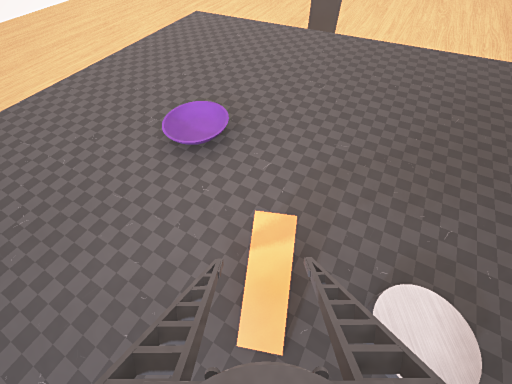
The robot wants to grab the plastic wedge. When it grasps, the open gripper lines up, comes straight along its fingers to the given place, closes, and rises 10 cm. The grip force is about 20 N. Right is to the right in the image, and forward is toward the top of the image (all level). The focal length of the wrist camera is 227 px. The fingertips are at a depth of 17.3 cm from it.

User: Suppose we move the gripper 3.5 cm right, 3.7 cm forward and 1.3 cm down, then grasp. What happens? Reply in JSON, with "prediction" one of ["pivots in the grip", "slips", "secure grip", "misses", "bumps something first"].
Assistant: {"prediction": "bumps something first"}

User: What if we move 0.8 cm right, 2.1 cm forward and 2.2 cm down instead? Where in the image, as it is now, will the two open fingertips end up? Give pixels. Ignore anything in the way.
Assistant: [237, 246] and [306, 245]

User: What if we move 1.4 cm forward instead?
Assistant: [225, 243] and [301, 242]

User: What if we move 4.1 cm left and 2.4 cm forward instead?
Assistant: [176, 233] and [249, 231]
